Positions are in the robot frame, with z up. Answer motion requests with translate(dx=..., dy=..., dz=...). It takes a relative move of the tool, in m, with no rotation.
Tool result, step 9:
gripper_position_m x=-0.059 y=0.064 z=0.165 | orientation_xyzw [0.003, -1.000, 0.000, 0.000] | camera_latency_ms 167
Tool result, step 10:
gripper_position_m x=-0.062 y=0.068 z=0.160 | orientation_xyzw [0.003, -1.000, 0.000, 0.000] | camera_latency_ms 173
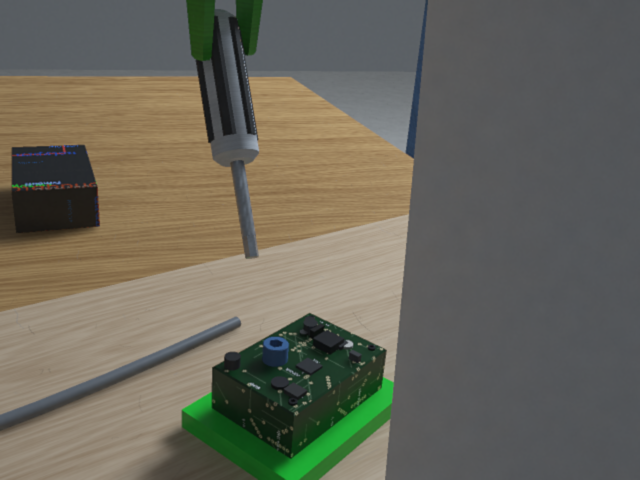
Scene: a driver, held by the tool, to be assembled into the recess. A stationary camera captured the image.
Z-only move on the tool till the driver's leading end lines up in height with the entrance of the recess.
translate(dx=0.000, dy=0.000, dz=-0.038)
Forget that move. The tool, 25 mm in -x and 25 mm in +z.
translate(dx=-0.025, dy=0.000, dz=0.025)
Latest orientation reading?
[0.003, -1.000, 0.000, 0.000]
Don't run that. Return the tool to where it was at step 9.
translate(dx=0.003, dy=-0.004, dz=0.005)
